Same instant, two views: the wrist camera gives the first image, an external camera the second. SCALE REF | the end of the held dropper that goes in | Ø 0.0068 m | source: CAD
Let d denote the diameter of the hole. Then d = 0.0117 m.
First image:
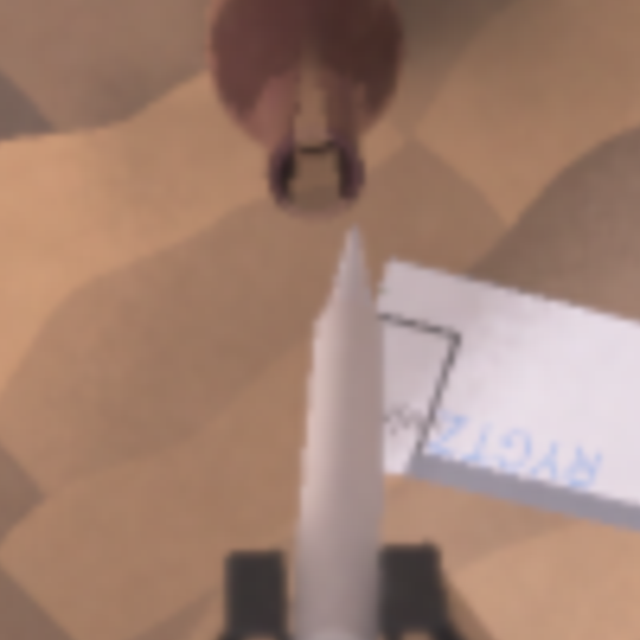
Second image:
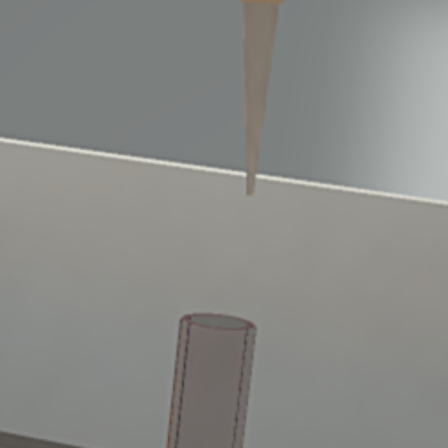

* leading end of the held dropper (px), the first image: [354, 230]
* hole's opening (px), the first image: [315, 175]
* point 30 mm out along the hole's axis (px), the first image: [321, 241]
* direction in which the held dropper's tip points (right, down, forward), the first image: [0.06, -0.55, 0.83]
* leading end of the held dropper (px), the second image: [249, 195]
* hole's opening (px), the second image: [218, 321]
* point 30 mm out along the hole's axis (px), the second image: [235, 170]
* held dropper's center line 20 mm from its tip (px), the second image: [256, 88]
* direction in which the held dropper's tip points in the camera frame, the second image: [-0.06, 0.98, 0.18]
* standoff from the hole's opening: 25.9 mm
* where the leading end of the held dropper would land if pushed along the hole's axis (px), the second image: [234, 327]
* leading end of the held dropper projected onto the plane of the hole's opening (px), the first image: [347, 174]

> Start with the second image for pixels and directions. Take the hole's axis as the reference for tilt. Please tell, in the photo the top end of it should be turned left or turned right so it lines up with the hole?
right

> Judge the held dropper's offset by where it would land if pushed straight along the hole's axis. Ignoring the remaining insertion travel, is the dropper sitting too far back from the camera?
No.

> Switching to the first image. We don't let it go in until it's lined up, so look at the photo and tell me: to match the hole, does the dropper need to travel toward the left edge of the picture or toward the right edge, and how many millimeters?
Toward the left edge, 4.9 mm
